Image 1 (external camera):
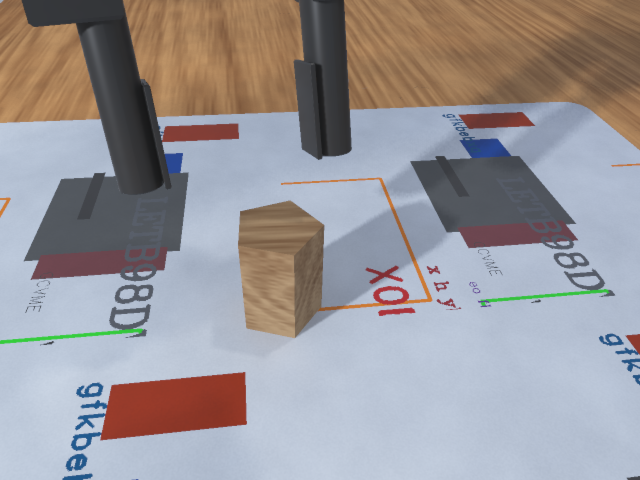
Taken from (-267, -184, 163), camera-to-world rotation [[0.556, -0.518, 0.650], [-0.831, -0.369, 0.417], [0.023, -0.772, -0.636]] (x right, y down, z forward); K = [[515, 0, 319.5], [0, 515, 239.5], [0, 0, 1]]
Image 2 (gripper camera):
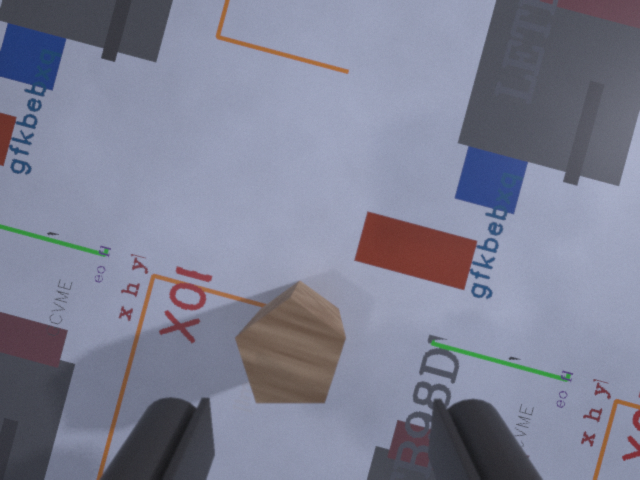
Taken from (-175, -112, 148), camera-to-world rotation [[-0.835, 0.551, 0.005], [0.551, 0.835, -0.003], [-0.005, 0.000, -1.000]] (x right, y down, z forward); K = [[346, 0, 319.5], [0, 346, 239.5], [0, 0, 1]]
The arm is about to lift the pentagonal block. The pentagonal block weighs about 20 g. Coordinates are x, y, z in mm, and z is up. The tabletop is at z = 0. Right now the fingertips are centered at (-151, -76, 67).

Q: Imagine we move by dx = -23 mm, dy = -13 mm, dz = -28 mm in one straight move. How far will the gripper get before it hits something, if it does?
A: About 28 mm
